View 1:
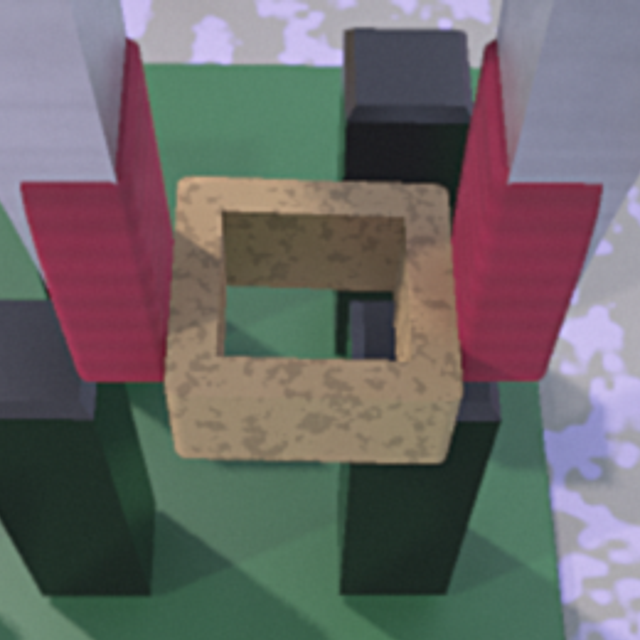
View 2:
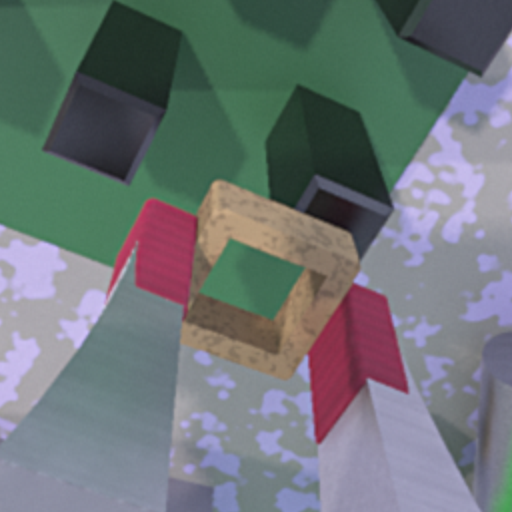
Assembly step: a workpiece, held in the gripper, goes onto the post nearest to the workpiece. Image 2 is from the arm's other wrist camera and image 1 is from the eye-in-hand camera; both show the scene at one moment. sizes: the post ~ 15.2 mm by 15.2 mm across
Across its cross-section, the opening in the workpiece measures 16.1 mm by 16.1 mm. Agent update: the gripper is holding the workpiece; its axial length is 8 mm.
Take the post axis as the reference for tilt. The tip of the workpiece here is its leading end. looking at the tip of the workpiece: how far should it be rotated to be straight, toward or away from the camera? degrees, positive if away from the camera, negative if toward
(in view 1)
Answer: +2°
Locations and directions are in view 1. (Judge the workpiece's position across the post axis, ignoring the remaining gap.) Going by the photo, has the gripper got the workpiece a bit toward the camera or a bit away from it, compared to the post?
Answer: A bit toward the camera, 8.5 mm.
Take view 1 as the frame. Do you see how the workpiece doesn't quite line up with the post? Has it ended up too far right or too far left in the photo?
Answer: It's ended up too far left.
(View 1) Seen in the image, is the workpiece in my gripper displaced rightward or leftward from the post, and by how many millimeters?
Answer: Leftward, 11.2 mm
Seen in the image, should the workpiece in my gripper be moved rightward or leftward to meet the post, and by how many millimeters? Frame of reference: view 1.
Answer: Rightward, 11.2 mm
